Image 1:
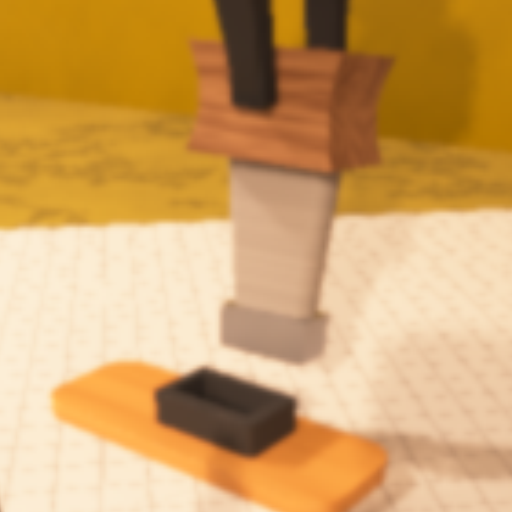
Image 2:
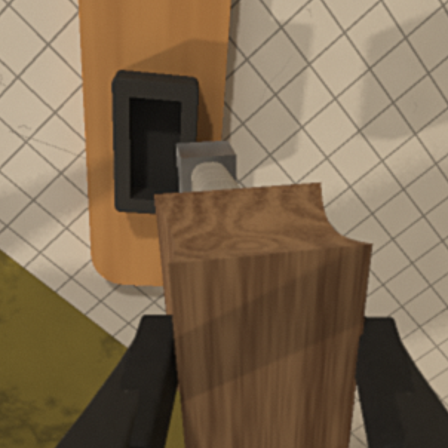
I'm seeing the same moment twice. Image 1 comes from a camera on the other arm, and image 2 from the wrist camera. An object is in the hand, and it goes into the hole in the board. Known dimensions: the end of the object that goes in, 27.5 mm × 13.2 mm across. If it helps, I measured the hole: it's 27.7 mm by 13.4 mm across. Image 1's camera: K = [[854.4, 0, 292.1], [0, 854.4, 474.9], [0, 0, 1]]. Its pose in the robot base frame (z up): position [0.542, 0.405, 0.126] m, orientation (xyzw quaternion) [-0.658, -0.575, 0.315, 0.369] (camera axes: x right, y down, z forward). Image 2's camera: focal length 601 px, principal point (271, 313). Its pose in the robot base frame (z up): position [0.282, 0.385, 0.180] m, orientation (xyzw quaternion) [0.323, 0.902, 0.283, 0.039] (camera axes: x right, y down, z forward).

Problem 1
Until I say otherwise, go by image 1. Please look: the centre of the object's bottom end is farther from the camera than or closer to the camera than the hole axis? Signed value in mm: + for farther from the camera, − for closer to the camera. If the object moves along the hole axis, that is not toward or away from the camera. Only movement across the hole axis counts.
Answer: 6
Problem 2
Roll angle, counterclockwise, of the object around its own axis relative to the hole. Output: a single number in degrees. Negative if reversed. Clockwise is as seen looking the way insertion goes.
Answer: 6
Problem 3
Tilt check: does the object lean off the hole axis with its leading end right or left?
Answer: Left
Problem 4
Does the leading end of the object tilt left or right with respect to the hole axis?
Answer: Left
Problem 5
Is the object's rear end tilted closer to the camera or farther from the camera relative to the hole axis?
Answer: Farther
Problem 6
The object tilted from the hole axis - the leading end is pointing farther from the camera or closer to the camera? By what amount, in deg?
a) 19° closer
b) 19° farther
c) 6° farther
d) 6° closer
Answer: d
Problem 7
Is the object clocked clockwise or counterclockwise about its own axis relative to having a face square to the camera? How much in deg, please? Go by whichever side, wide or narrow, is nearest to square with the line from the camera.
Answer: 30° clockwise
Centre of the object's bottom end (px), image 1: (271, 351)
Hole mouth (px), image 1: (224, 393)
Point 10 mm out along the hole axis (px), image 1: (223, 360)
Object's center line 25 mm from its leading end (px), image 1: (278, 263)
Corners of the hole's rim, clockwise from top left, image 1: (172, 388), (203, 372), (278, 398), (248, 415)
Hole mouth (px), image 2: (154, 152)
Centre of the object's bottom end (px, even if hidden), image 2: (204, 191)
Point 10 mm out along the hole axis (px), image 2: (152, 164)
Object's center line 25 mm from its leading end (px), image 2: (219, 231)
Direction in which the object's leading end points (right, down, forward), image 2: [-0.23, -0.53, 0.81]
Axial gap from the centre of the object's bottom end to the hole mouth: 10 mm
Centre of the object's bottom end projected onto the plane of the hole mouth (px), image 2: (203, 179)
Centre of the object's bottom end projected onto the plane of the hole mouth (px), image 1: (271, 382)
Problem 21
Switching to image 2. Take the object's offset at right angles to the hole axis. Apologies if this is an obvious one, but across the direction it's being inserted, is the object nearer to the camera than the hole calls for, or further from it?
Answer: further
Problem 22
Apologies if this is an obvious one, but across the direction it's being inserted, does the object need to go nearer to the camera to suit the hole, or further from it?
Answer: nearer
